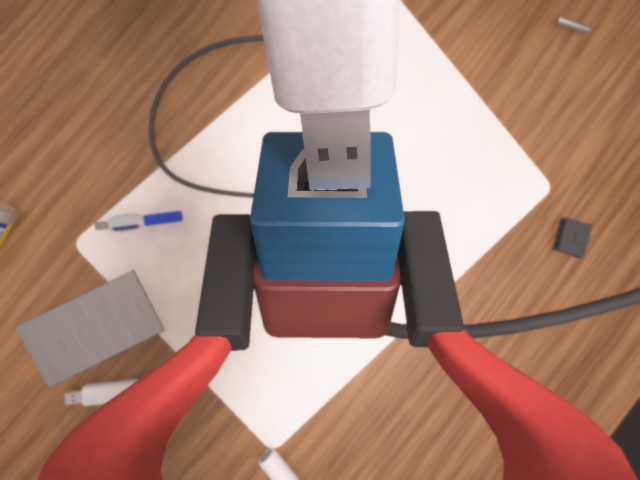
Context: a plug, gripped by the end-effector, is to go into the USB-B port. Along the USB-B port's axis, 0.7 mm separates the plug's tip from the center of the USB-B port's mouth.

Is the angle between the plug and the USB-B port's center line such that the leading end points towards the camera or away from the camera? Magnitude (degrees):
5.9° towards
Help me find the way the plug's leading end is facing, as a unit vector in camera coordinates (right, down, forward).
[0.09, 0.70, 0.71]
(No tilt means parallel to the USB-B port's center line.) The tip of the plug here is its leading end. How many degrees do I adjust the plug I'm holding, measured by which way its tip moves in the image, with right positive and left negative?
-4.8°
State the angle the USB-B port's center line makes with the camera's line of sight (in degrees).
47.8
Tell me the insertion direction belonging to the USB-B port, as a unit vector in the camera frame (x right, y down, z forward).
[0.01, 0.63, 0.78]
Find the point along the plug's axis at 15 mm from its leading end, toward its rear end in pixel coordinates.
(333, 66)
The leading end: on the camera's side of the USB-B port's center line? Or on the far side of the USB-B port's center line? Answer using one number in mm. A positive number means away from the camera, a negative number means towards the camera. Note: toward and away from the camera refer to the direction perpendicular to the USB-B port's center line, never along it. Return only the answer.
-1.0
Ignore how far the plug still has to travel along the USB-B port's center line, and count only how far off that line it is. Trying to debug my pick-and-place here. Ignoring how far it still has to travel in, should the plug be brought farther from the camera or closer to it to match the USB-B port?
Farther
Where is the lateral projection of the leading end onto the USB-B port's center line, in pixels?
(327, 168)
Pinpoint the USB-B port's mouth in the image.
(327, 172)
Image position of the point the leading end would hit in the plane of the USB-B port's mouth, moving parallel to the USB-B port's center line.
(340, 177)
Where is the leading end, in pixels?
(340, 173)
